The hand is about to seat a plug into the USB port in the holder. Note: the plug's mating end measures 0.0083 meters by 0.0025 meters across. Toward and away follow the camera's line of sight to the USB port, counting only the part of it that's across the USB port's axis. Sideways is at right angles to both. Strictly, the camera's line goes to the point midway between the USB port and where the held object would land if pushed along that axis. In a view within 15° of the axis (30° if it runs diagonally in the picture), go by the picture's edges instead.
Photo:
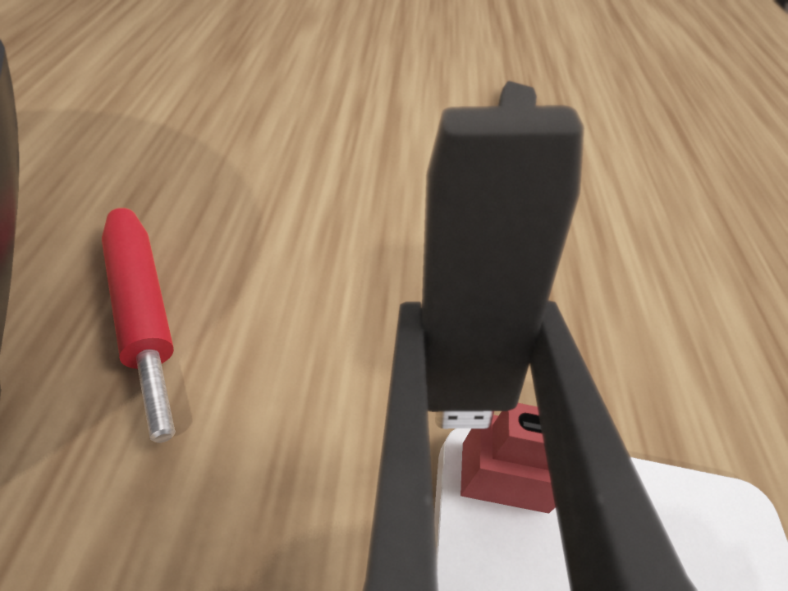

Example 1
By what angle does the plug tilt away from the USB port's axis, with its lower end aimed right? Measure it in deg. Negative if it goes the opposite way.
9
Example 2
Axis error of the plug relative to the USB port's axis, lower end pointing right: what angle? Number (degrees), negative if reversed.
9
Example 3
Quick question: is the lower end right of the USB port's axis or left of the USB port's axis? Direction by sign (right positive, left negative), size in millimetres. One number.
-10.1
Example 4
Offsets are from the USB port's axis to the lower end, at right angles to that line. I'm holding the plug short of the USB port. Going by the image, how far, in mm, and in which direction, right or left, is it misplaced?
10.1 mm, left
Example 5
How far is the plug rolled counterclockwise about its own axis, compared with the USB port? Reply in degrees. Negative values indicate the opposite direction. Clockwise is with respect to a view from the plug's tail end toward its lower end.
7
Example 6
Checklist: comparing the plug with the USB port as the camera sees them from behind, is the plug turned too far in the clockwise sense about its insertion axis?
No
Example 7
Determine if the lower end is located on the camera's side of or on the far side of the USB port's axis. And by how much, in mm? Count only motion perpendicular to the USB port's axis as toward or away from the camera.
8.9 mm to the camera's side
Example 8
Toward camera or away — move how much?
8.9 mm away from the camera.
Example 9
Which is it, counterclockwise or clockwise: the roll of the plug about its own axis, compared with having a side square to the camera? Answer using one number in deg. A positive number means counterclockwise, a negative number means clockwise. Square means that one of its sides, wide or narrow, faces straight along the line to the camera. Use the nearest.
13
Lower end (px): (463, 421)
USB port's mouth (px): (546, 425)
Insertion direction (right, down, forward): [-0.17, 0.65, 0.74]
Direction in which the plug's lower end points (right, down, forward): [0.01, 0.68, 0.73]
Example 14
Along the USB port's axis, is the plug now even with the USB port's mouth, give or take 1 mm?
Yes
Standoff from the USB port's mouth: 0.9 mm
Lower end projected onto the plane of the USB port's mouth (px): (461, 424)
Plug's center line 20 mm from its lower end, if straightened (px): (508, 341)
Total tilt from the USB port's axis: 11°
